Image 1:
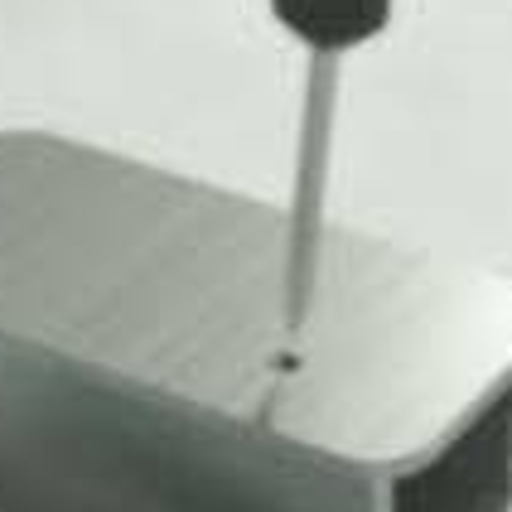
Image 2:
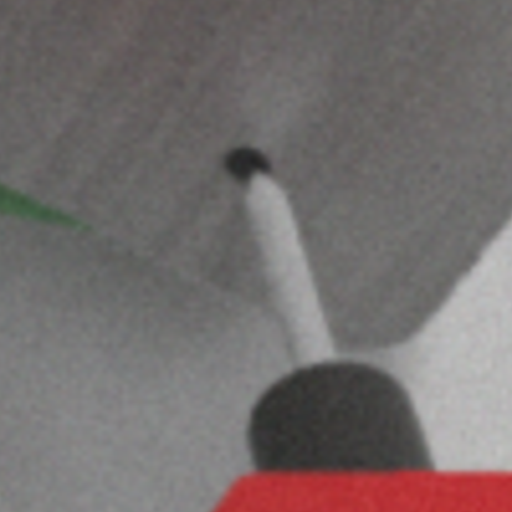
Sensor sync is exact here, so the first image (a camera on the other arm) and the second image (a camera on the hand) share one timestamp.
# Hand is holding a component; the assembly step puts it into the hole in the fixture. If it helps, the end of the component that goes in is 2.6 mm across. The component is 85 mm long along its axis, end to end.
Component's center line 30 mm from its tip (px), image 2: (327, 410)
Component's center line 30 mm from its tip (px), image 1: (327, 34)
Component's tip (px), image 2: (257, 173)
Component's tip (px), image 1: (292, 339)
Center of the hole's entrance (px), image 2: (246, 167)
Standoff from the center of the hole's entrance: 2.1 mm
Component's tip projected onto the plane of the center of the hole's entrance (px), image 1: (292, 359)
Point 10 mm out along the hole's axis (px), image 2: (249, 232)
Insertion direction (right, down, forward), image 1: [-0.02, 0.75, 0.66]
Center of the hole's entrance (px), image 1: (284, 362)
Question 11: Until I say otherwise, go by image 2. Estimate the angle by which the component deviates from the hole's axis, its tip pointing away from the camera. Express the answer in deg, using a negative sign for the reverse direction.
-2
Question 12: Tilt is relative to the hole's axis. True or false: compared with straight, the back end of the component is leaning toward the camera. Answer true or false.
false
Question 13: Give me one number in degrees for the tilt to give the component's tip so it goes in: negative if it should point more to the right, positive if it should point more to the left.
-6°
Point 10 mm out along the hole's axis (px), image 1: (282, 265)
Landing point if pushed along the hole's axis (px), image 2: (256, 160)
